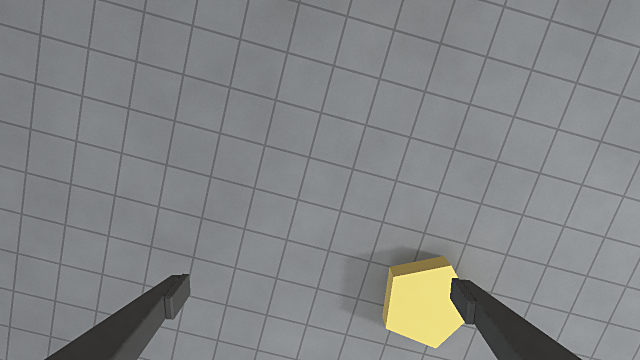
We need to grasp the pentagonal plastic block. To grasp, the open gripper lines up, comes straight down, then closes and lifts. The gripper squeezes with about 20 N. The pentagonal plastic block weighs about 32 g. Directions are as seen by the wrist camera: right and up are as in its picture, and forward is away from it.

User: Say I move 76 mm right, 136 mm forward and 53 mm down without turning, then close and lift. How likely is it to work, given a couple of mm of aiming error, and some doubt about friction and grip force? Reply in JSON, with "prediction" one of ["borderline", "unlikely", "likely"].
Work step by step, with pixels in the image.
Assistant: Open fingertips: (369, 306) and (493, 308)
Their height above the table: 5 mm
Way in: clear.
The fingers overlap it by 10 mm from their tips.
Width at the pads: 56 mm
Once gripped, the pads press on it about 20° from head-on.
Weight: about 32 g
Center of mass: (425, 300), 7 mm horizontally from the middle of where it's gripped
The pads can hold that.
Answer: {"prediction": "likely"}

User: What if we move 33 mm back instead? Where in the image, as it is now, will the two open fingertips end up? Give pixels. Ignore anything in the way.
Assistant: (142, 322) and (498, 328)

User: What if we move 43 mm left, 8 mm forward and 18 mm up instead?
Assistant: (72, 226) and (316, 230)

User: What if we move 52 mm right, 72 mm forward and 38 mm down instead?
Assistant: (338, 318) and (502, 321)

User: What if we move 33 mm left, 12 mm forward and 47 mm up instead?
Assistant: (108, 141) and (345, 145)
